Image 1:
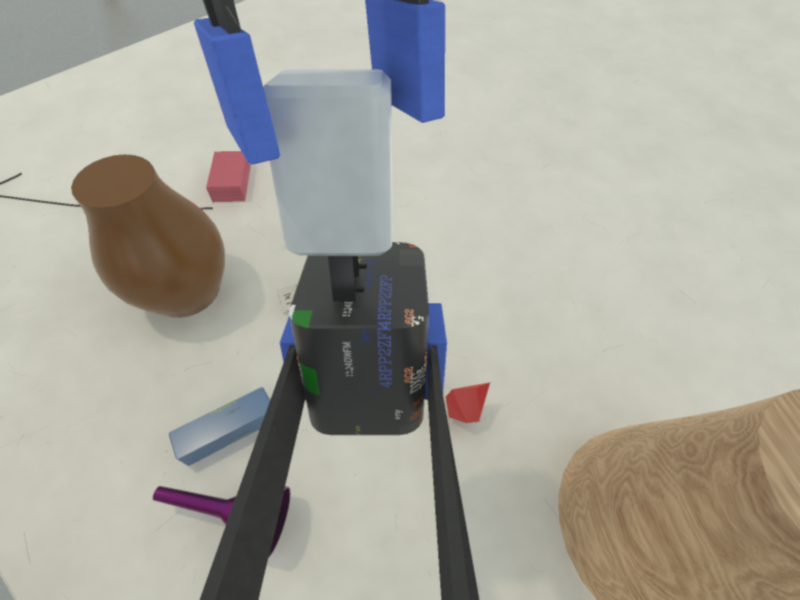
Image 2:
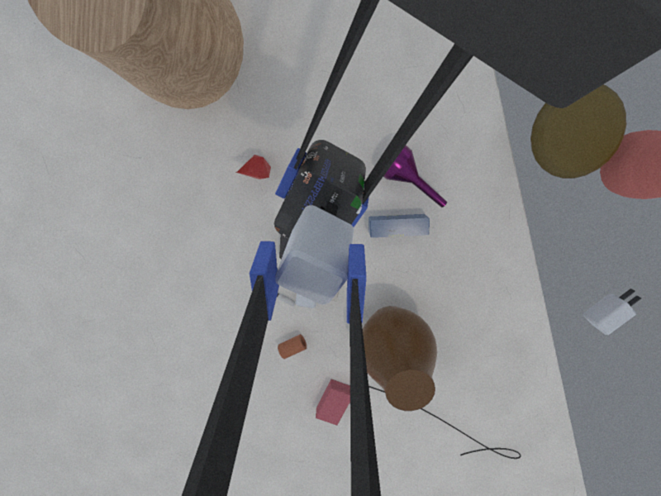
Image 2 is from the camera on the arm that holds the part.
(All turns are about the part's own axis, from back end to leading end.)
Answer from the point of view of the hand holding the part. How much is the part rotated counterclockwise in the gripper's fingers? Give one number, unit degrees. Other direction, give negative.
-27
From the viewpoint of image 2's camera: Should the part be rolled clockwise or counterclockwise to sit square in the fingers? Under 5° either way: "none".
counterclockwise
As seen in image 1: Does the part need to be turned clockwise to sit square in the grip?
no
